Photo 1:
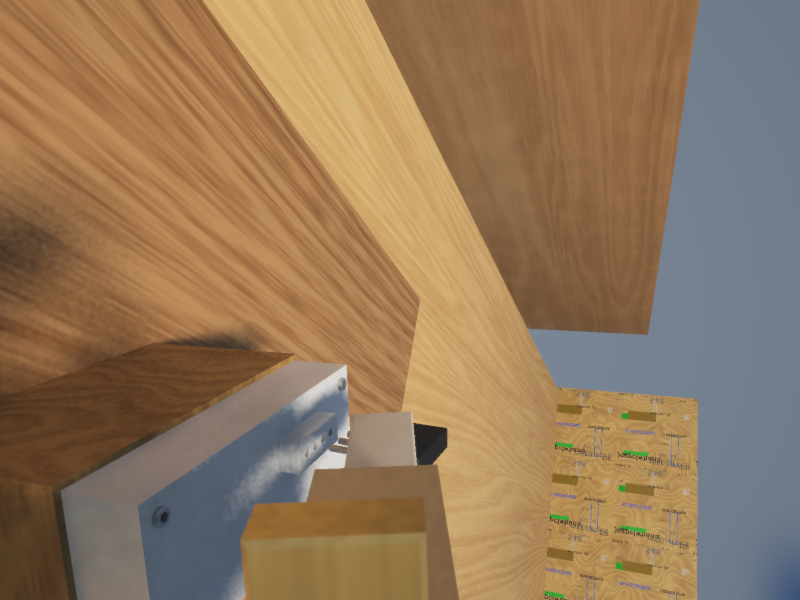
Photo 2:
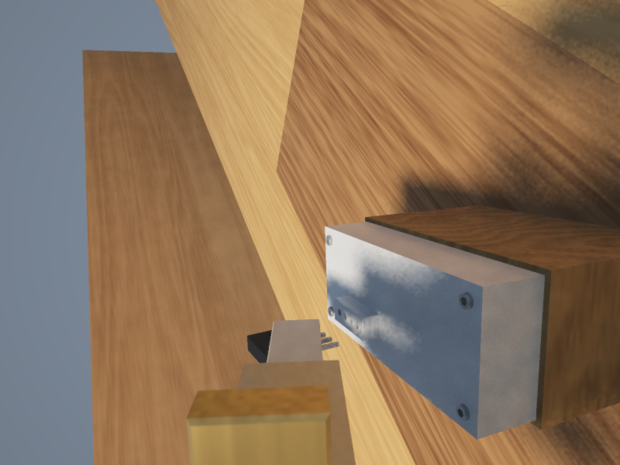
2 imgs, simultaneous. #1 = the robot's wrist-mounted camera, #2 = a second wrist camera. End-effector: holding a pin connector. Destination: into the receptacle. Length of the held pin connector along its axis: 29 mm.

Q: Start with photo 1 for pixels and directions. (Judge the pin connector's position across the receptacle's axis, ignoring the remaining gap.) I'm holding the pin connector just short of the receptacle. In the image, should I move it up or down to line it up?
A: down
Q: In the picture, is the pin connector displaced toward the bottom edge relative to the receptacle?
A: No
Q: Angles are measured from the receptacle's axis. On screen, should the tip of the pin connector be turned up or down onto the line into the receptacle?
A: down
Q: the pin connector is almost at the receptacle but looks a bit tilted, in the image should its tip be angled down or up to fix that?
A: its tip should be angled down.
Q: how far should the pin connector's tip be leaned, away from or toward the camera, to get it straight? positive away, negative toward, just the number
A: -4°
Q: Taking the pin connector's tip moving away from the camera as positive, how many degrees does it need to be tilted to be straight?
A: -4°
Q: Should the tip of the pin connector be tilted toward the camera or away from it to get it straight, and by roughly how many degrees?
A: Toward the camera, 4°
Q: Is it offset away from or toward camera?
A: Toward
